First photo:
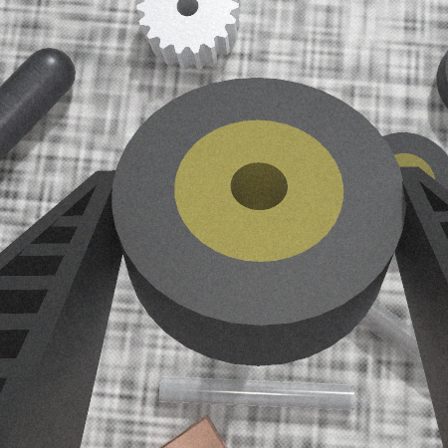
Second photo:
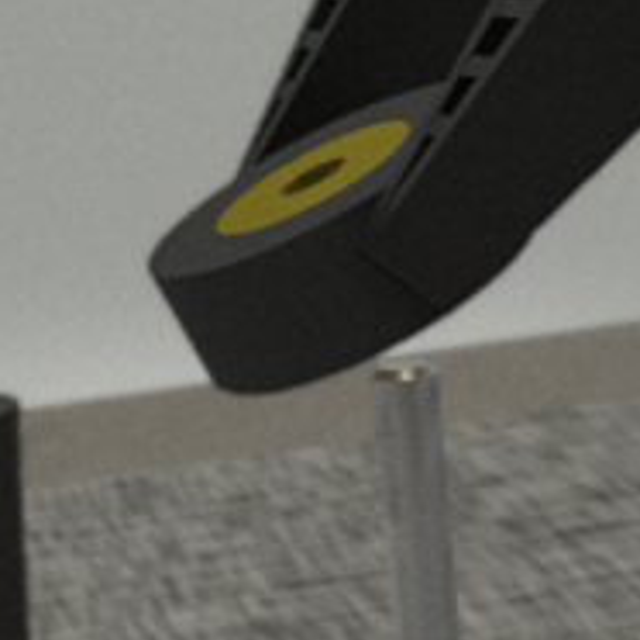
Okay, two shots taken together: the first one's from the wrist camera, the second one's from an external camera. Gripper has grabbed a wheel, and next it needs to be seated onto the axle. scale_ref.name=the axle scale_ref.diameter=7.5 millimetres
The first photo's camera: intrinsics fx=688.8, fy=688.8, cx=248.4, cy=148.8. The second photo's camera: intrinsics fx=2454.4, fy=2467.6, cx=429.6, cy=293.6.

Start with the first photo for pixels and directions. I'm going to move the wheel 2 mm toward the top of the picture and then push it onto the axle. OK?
No. That move goes the wrong way. Swing the wheel's back end 23° toward the bottom of the picture, pivoting on its bottom. Move the wheel 2 mm toward the bottom of the picture. Then slide it straight on.
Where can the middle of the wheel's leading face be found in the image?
(256, 239)
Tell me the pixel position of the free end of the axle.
(257, 257)
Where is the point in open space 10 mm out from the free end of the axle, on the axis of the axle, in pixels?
(256, 252)
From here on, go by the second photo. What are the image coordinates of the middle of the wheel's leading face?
(377, 296)
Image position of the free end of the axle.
(403, 364)
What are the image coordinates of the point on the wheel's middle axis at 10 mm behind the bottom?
(334, 216)
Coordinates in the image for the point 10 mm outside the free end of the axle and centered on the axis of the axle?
(395, 272)
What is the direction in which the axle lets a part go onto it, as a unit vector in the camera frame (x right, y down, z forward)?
[0.08, 0.98, 0.19]
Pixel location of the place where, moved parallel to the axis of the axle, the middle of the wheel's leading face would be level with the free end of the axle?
(384, 367)
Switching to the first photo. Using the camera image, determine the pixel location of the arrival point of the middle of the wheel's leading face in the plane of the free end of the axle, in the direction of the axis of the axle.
(256, 244)
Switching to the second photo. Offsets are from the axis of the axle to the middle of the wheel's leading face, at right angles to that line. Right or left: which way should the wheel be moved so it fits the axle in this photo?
right
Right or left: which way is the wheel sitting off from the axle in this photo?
left
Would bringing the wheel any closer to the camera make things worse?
Yes
